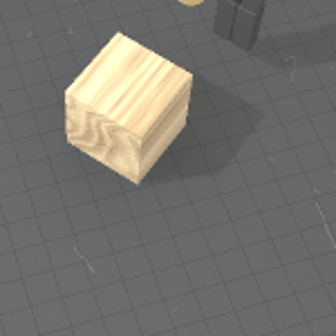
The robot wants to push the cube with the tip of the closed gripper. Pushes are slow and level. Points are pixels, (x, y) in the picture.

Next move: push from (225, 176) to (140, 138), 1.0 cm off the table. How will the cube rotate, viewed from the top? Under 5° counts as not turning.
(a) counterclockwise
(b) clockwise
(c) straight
b
